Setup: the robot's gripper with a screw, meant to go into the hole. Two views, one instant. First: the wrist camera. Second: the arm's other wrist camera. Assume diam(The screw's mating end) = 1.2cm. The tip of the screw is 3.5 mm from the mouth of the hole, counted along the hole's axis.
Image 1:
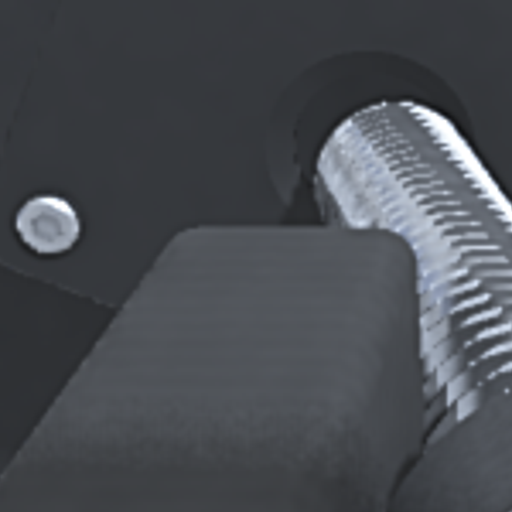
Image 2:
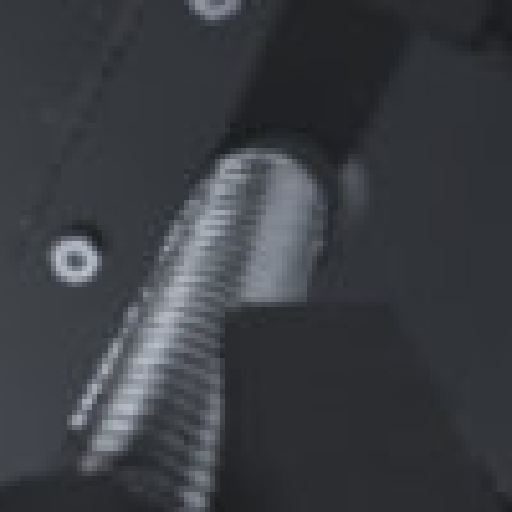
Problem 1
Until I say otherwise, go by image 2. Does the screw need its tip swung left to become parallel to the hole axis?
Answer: yes
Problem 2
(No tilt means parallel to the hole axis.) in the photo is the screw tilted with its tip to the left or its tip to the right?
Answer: right
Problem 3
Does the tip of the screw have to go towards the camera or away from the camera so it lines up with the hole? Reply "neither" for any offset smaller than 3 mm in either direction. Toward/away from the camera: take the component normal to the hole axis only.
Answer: neither
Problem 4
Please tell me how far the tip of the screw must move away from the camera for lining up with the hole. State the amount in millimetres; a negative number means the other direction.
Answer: 1.1
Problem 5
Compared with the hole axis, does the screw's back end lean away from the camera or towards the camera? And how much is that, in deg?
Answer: 0°
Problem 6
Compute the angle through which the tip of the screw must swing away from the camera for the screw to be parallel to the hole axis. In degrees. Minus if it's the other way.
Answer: 0
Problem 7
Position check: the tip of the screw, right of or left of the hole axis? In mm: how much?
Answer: 1.8 mm left
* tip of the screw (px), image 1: [392, 174]
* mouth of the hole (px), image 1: [371, 150]
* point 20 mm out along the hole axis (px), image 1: [337, 260]
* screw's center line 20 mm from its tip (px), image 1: [441, 270]
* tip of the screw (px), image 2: [261, 206]
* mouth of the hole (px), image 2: [279, 199]
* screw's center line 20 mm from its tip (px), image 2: [216, 315]
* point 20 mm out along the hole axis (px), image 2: [299, 295]
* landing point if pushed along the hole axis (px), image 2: [258, 192]
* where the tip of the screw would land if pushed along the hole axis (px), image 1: [397, 158]
